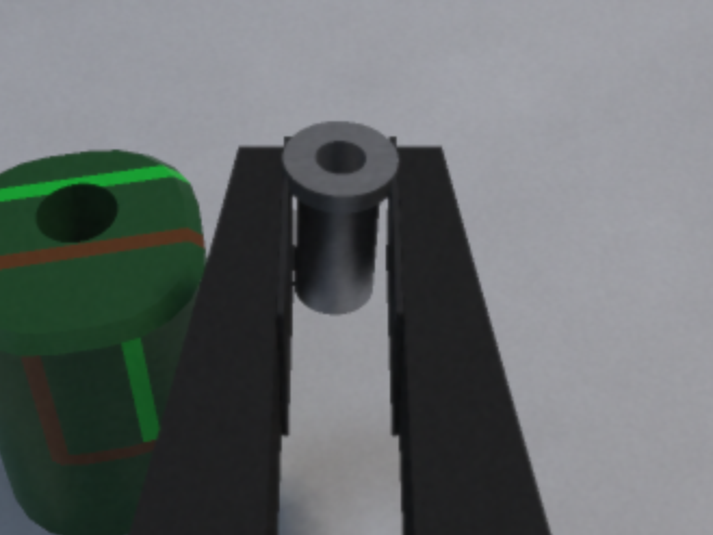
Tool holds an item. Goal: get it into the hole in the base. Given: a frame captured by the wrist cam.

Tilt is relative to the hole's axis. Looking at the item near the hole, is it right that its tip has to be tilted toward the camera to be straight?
No

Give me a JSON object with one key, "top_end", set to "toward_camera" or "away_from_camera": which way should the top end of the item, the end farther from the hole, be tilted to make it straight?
{"top_end": "toward_camera"}

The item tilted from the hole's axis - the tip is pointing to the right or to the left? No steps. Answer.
left

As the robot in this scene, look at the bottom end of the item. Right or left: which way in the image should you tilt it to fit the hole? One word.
right

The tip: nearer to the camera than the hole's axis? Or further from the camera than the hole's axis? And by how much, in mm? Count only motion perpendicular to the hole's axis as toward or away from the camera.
17 mm nearer

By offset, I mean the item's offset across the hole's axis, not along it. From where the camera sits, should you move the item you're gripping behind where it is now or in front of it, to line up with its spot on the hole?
Behind
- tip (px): x=333, y=286
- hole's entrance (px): x=76, y=212
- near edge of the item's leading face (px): x=340, y=314
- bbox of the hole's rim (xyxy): [35, 183, 118, 242]
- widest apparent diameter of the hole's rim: 84 px
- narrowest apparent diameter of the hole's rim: 58 px
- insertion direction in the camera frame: [0.04, 0.71, 0.70]
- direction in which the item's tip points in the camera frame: [-0.04, 0.75, 0.66]
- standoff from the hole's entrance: 2 mm
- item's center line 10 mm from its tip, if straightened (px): x=329, y=213
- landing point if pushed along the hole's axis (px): x=334, y=299
